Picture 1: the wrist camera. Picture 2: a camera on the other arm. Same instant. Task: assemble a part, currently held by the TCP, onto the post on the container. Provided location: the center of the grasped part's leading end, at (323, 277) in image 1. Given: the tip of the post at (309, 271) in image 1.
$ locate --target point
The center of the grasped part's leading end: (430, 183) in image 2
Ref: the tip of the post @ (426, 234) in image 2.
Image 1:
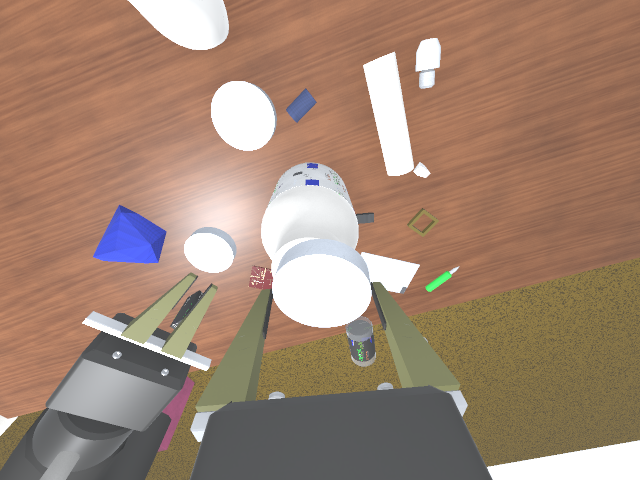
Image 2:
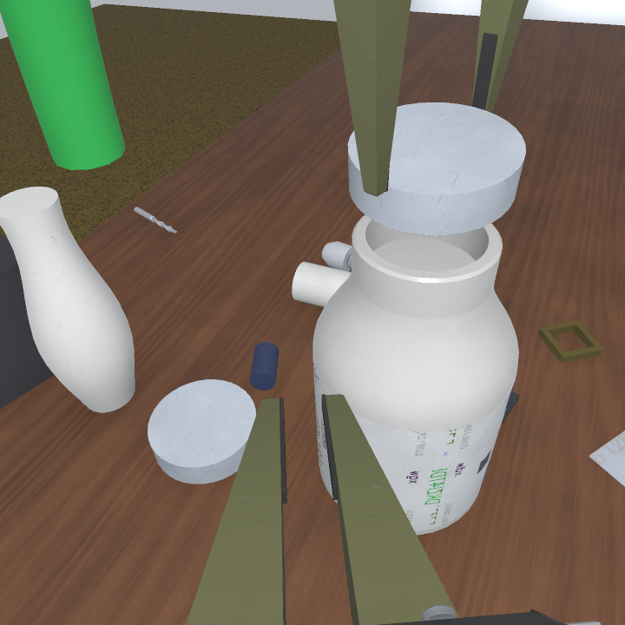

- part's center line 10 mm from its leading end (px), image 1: (322, 288)
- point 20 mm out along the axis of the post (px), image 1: (309, 290)
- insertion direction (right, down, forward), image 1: [-0.04, -0.51, 0.86]
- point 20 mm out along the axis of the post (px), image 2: (432, 183)
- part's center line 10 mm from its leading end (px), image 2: (433, 158)
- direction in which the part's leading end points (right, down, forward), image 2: [0.07, 0.67, 0.73]
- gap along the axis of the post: 14.3 mm
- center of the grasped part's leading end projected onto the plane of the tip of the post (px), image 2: (426, 218)
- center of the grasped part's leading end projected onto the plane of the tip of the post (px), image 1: (322, 264)
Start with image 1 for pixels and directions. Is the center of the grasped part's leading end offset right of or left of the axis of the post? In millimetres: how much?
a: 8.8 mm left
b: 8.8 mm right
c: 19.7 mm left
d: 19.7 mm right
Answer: b
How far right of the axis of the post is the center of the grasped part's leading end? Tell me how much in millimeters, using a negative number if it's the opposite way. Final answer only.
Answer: 8.8
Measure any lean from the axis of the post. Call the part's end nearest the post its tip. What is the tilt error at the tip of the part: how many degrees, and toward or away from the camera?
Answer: 3° toward the camera
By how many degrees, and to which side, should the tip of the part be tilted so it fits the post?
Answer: 6° to the left
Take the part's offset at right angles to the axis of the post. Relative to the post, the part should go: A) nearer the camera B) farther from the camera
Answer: B
